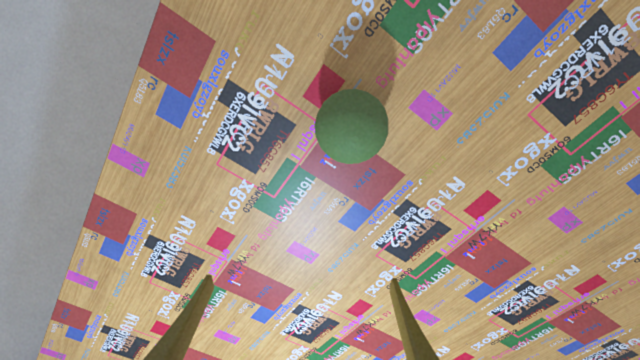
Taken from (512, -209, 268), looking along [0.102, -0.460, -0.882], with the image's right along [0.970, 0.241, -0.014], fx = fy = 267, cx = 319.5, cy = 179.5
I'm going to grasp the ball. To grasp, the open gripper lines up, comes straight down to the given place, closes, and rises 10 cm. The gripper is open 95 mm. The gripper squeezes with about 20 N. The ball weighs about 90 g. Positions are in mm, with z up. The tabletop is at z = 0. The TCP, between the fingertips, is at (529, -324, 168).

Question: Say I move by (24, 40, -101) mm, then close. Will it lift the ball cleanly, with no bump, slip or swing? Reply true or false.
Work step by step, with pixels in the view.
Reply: Open fingertips: (291, 151) and (409, 153)
Their height above the table: 67 mm
Way in: clear.
Between the pads: nothing. They close 1 mm short of it.
Answer: false

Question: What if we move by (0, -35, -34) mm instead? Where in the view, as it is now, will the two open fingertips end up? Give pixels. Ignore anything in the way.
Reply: (227, 276) and (361, 278)

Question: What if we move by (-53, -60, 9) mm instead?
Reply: (111, 345) and (271, 348)

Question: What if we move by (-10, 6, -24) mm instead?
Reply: (211, 238) and (369, 240)
